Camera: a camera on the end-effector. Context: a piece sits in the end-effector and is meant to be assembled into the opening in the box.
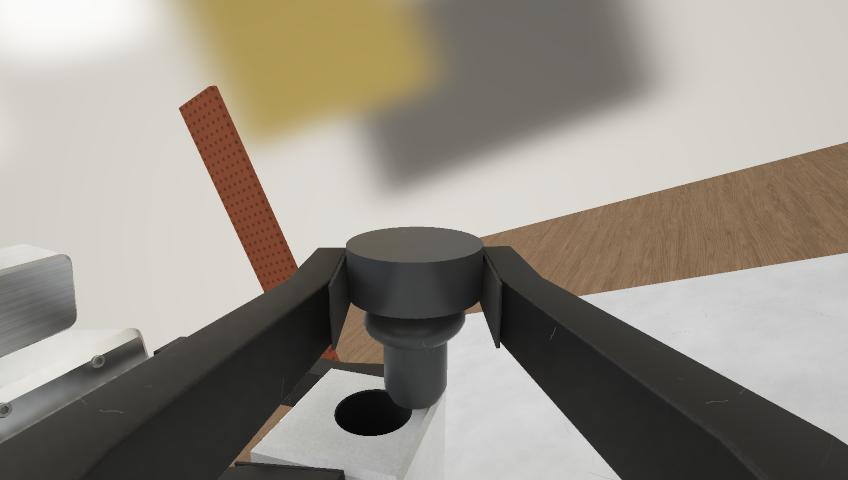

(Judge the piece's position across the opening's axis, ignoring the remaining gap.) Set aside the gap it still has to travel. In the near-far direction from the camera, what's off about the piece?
It's too far from the camera.
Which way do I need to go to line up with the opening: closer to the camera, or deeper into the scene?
Closer to the camera.
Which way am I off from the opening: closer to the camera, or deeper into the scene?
Deeper into the scene.
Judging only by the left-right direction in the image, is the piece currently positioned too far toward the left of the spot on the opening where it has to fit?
No
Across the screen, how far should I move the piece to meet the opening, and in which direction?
12.5 mm to the left
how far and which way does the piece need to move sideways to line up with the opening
12.5 mm left
